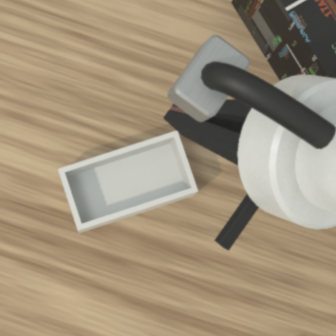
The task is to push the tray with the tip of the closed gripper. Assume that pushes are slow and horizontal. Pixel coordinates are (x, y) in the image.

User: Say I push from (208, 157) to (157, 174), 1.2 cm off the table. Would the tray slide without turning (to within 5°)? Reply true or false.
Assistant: true
